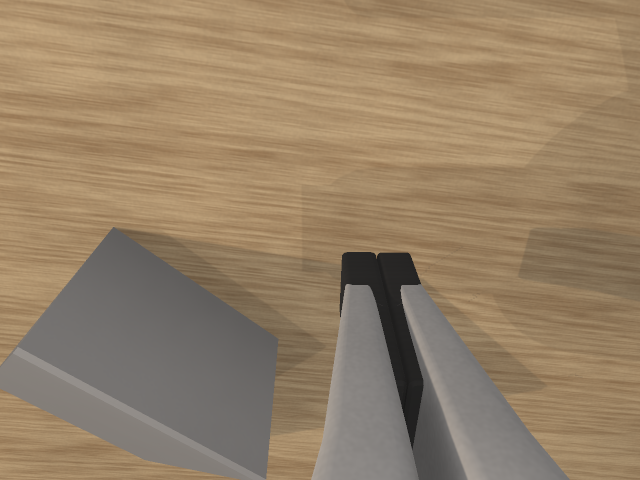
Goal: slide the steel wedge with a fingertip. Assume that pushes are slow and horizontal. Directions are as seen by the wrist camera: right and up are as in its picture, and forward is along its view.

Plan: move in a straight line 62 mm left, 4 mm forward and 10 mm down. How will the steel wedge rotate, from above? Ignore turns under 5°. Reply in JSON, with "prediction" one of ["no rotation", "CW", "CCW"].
{"prediction": "CCW"}

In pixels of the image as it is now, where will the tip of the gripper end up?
(91, 327)

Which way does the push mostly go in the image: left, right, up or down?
left

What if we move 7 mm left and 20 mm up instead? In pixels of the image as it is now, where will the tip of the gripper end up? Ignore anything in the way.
(340, 187)

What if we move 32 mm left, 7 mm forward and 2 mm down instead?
(229, 287)

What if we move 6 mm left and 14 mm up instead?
(347, 217)
